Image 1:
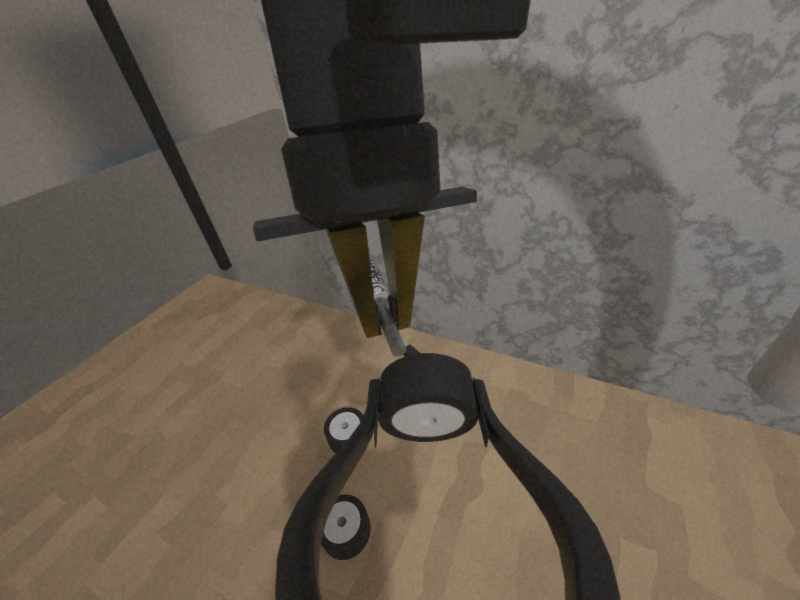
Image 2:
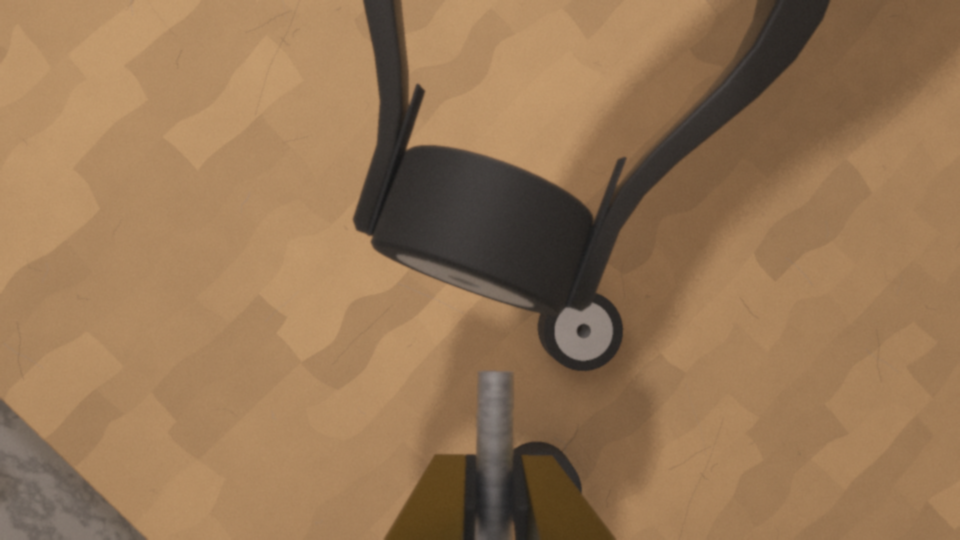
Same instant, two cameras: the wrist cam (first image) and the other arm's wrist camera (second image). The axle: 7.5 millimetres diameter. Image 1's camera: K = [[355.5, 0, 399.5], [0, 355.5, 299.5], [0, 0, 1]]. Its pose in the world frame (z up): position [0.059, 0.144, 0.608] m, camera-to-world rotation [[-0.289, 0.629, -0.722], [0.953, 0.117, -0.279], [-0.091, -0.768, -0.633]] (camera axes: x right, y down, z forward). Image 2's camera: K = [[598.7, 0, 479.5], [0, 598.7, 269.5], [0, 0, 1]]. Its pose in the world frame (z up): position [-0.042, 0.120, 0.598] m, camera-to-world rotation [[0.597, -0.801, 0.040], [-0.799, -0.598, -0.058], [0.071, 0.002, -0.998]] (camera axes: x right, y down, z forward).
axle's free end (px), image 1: (399, 351)
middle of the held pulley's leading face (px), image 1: (425, 379)
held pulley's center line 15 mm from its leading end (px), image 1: (427, 408)
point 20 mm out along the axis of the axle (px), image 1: (413, 385)
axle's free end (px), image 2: (495, 371)
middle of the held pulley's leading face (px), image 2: (464, 282)
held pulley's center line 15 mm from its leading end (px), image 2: (489, 215)
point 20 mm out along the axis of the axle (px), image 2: (497, 274)
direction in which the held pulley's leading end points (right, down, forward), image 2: [-0.34, 0.93, -0.12]
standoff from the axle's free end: 18.3 mm
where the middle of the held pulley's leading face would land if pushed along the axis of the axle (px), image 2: (462, 370)
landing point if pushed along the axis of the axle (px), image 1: (412, 348)
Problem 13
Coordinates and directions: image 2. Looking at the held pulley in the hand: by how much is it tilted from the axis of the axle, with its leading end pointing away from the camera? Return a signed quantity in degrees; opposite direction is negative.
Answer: 0
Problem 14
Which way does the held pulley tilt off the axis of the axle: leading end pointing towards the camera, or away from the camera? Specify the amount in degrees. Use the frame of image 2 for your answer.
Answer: 0 degrees
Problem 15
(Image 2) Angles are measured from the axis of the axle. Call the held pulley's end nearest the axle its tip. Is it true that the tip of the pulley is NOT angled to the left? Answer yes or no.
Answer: no
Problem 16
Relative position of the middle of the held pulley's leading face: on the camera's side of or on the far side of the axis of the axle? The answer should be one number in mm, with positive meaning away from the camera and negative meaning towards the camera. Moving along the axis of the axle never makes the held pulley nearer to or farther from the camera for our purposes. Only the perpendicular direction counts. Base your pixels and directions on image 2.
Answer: 0.5
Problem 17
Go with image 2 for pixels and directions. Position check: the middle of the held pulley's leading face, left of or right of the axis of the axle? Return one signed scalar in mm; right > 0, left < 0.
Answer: -6.7
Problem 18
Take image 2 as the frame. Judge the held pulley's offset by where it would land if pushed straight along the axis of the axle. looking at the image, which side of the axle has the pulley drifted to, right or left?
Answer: left
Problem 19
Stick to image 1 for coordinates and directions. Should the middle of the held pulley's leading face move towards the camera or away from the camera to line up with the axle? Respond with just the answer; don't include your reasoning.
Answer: towards
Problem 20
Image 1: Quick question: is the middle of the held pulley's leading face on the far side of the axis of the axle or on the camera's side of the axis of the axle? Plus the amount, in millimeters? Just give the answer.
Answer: 2.3 mm to the far side
